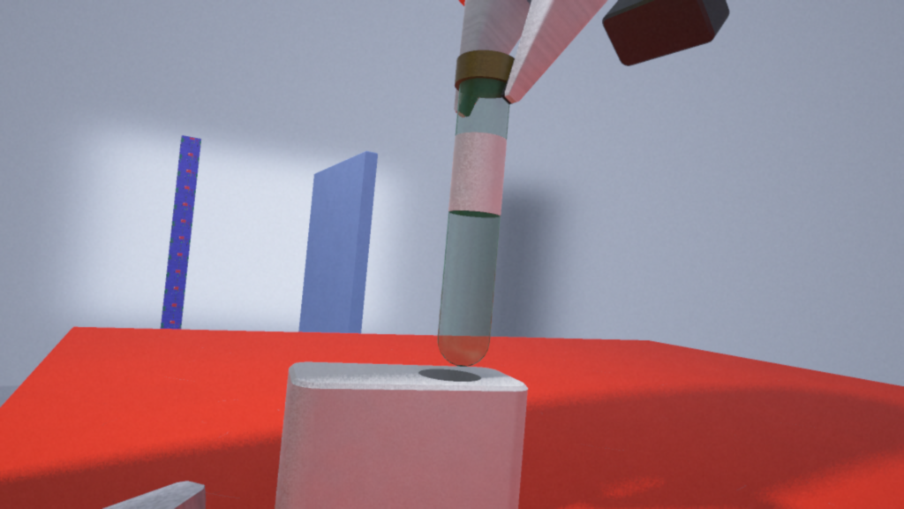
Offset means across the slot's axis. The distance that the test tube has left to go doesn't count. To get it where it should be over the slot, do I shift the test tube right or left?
left
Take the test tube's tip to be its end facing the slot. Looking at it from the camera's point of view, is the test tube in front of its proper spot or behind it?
behind
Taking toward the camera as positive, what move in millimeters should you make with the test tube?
6 mm
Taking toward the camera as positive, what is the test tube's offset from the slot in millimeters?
-6 mm
